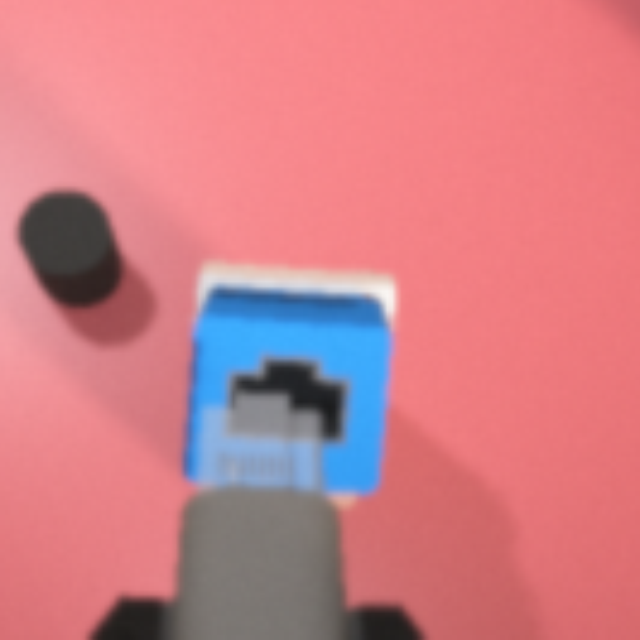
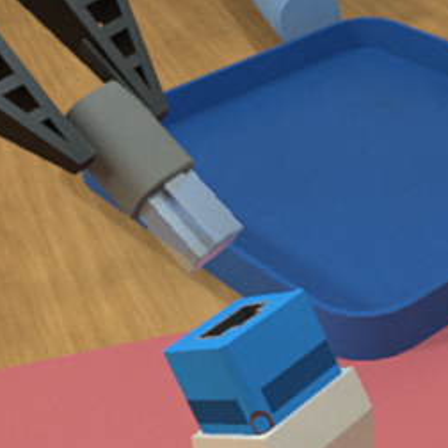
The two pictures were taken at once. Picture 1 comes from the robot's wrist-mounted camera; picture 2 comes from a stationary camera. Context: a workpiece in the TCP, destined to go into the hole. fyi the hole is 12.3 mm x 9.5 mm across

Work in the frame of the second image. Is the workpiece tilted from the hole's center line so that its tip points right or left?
Right
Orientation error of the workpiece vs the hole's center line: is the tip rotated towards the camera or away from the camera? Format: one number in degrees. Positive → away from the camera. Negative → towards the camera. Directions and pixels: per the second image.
-18
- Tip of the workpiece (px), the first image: (259, 430)
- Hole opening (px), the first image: (286, 408)
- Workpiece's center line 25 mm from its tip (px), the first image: (258, 606)
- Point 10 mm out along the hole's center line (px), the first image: (284, 435)
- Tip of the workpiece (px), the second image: (216, 251)
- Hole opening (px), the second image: (232, 320)
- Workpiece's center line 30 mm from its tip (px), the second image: (112, 134)
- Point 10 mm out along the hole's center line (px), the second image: (209, 273)
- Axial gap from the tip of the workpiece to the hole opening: 13.1 mm
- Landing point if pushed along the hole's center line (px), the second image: (246, 313)
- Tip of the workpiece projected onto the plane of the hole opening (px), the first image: (264, 395)
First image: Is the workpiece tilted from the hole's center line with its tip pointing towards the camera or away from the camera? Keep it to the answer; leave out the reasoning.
Towards
